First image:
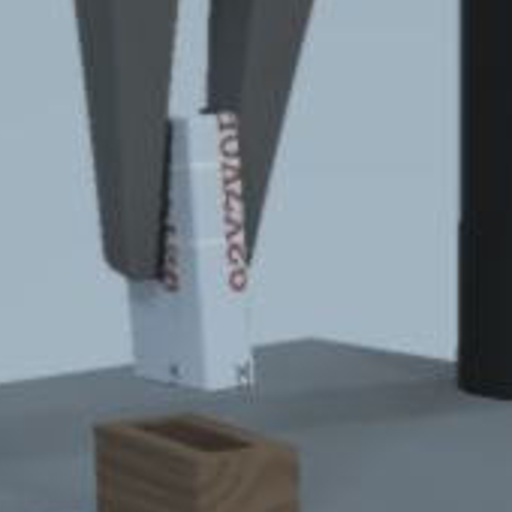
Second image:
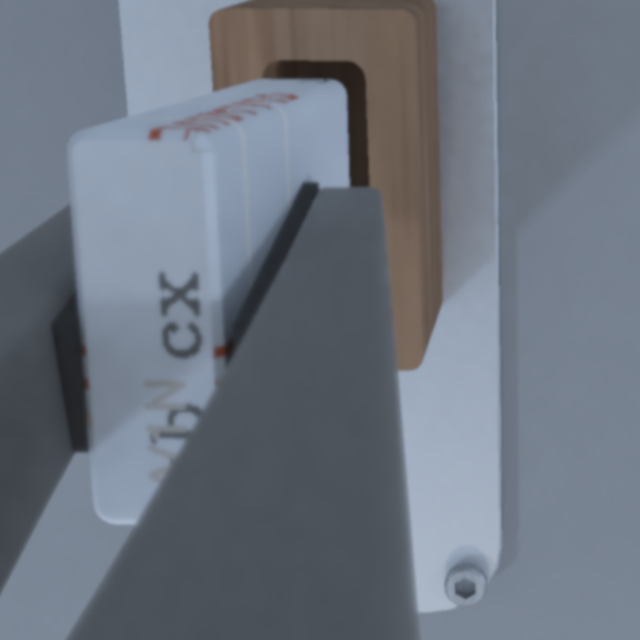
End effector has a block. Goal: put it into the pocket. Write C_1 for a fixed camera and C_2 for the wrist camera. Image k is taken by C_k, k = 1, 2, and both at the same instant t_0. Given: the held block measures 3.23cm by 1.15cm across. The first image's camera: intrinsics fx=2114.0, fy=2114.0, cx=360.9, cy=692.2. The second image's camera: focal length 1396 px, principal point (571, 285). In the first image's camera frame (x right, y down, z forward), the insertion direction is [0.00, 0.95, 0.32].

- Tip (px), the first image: (193, 382)
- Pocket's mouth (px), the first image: (193, 435)
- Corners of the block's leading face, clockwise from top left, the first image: (136, 378), (178, 372), (252, 386), (209, 393)
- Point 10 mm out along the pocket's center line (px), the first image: (192, 388)
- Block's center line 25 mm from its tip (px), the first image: (184, 260)
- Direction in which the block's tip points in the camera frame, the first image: [0.05, 0.96, 0.29]
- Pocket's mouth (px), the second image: (319, 196)
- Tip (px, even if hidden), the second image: (302, 219)
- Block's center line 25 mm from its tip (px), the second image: (245, 262)
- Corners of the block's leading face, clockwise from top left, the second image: (253, 84), (341, 85), (349, 348), (265, 347)
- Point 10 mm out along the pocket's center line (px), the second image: (303, 213)
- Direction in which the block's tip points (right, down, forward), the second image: [0.04, -0.22, 0.98]
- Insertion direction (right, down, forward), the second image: [0.01, -0.27, 0.96]
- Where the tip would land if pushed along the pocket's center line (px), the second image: (319, 199)
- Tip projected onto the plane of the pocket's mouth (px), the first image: (194, 436)

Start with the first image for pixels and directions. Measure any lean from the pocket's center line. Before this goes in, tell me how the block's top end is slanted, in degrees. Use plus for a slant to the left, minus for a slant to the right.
+3°

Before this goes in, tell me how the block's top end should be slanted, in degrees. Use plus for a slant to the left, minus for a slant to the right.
-3°

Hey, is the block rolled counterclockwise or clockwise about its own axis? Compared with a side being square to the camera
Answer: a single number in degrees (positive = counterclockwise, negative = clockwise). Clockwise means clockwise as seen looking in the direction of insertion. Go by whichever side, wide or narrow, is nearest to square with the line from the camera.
29

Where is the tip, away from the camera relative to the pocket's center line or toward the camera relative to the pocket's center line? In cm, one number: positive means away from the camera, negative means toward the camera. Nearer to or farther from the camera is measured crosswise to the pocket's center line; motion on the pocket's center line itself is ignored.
-0.03

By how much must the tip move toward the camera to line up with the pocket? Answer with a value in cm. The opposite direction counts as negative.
-0.03

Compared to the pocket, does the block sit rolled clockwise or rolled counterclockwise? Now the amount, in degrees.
0°

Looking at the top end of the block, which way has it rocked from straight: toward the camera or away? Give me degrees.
Away from the camera, 2°

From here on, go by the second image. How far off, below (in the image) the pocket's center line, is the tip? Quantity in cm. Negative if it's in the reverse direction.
0.04

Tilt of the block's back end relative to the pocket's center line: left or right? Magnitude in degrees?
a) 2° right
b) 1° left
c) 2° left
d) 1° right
c

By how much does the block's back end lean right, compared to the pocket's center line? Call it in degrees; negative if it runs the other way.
-2
